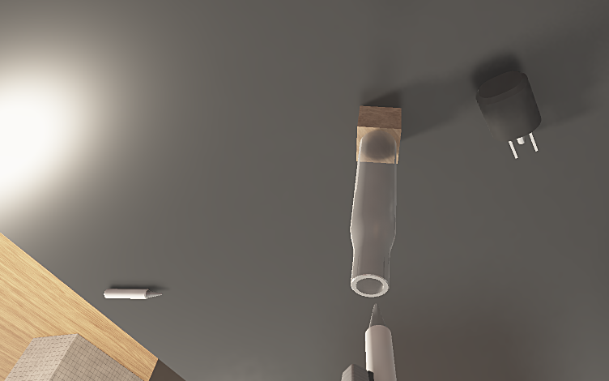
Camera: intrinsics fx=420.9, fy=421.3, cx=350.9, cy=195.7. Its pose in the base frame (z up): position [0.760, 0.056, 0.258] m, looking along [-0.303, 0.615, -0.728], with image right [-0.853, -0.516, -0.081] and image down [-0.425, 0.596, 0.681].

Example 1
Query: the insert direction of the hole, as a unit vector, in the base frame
[0.00, 0.00, -1.00]
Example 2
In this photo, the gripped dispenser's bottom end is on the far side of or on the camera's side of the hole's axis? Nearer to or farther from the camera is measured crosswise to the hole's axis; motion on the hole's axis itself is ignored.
Camera's side
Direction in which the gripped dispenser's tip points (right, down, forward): [0.00, -0.43, 0.90]
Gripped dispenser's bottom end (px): (375, 305)
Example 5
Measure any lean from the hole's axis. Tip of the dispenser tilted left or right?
Left
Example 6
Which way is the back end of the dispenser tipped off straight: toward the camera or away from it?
The back end is tipped toward the camera.
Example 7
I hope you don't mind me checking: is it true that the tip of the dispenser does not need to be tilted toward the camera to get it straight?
No
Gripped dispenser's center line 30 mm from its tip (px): (380, 359)
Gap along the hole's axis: 12.9 mm
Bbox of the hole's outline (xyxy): [355, 278, 383, 294]
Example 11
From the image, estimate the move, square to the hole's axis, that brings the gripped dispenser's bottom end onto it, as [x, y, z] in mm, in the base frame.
[-0.1, 6.1, 0.0]
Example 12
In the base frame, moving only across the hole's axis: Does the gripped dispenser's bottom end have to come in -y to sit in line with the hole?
No
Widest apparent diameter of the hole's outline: 28 px
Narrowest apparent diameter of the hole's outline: 16 px
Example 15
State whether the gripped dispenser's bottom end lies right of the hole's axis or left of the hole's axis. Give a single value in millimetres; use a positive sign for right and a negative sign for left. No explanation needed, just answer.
3.1
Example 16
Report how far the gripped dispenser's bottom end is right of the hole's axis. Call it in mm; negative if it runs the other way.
3.1
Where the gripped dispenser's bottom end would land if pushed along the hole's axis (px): (377, 280)
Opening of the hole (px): (369, 286)
